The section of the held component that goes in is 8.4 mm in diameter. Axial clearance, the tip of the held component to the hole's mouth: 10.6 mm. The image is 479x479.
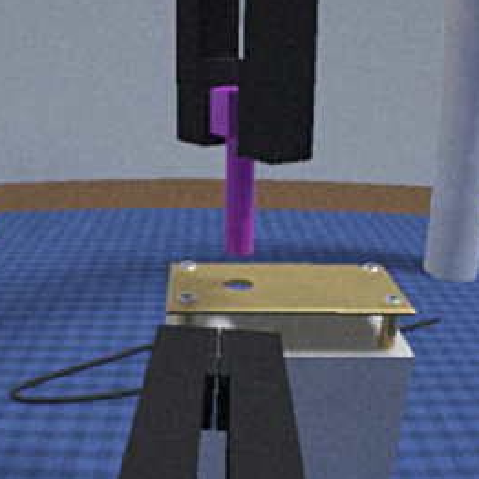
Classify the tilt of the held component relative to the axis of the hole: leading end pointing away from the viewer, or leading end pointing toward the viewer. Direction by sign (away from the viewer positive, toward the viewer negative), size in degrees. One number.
-0.3

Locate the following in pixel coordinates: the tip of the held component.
(238, 250)

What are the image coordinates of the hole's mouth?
(238, 283)

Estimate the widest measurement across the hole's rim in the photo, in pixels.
30 px

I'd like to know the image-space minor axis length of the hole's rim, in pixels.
11 px

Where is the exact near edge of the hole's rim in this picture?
(238, 289)

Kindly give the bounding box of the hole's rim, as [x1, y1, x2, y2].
[223, 278, 253, 289]

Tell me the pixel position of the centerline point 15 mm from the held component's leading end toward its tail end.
(239, 200)

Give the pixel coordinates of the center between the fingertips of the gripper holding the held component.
(239, 149)

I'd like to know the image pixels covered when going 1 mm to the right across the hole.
3.4

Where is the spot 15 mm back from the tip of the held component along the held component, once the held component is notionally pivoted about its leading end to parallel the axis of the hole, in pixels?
(240, 200)

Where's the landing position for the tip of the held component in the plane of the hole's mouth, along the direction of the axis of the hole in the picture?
(238, 284)

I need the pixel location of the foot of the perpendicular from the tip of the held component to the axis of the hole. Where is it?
(239, 250)
